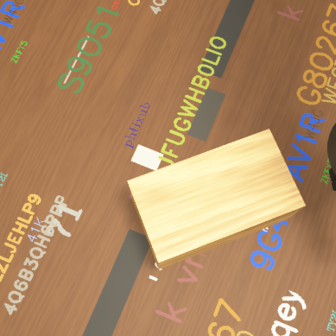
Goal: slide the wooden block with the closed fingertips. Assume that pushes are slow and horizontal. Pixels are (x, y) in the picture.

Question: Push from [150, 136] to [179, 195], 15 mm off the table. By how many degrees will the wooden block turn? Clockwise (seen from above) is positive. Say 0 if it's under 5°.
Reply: -22
